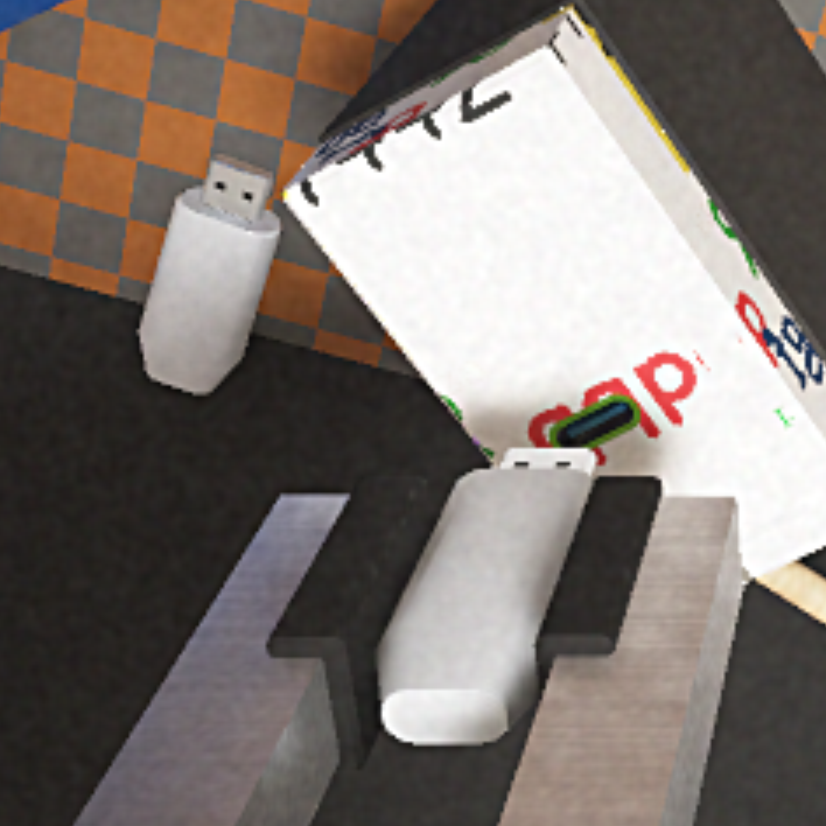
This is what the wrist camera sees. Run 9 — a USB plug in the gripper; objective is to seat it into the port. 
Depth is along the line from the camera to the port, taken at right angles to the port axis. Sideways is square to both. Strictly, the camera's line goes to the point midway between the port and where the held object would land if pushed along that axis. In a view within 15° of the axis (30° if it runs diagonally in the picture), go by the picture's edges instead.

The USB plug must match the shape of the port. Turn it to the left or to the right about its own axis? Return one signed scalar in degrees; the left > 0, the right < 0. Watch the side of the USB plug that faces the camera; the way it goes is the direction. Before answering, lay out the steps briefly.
Across its tip, its midline runs from [505, 457] to [596, 457]
Matched to the port, that would run from [513, 476] to [588, 438]
So it's rolled about 29° to the right
Final answer: 29
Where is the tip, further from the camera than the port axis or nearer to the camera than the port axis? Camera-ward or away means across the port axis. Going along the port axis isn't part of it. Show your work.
Tip at [551, 457], port at [594, 425]
Gap along the axis ≈ 13.7 mm
Pushed straight in, it lands at [582, 380]
Its miss has a component of 37.8 px nearer to the camera
Scale that way ≈ 8.73 px/mm
Offset = 37.8 / 8.73 = 4.3 mm
Final answer: Nearer
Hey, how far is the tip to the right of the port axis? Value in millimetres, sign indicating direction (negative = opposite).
-2.7
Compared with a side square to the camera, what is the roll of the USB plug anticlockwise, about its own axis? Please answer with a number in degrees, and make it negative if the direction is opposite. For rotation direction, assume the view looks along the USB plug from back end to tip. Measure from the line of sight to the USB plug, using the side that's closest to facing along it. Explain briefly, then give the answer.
Across its tip, its midline runs from [505, 457] to [596, 457]
Square to the camera, that would run from [507, 441] to [594, 473]
So it's rolled about 24° anticlockwise
Final answer: 24
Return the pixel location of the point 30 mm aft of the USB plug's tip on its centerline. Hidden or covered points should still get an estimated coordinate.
[463, 672]
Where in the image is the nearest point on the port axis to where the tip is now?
[564, 504]
